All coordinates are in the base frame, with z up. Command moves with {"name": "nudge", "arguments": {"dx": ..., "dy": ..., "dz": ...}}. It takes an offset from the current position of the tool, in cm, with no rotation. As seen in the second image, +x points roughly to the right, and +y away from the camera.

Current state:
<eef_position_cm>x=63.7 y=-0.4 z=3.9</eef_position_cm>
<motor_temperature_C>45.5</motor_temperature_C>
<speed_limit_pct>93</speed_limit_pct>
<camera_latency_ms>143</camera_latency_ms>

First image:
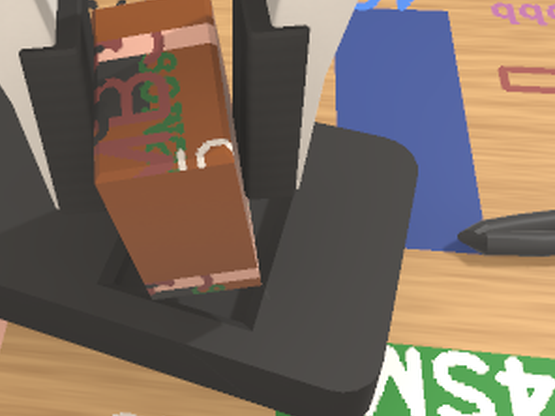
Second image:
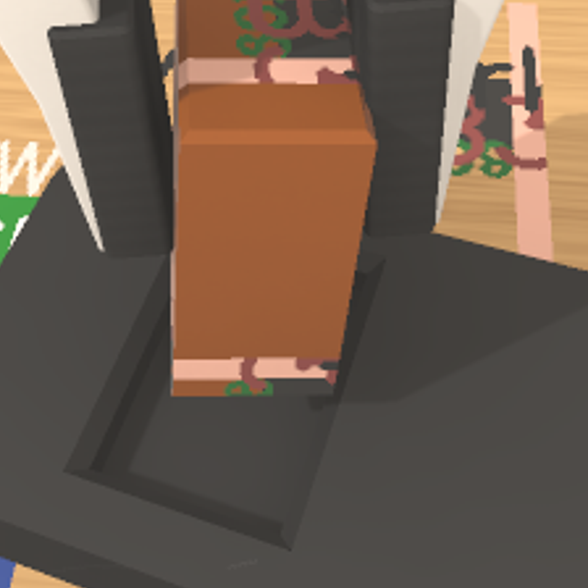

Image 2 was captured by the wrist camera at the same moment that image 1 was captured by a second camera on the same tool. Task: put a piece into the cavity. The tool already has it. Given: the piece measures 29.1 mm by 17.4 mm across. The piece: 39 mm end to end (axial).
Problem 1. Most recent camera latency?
143 ms
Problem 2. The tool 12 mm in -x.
{"name": "nudge", "arguments": {"dx": -1.2, "dy": 0.0, "dz": 0.0}}
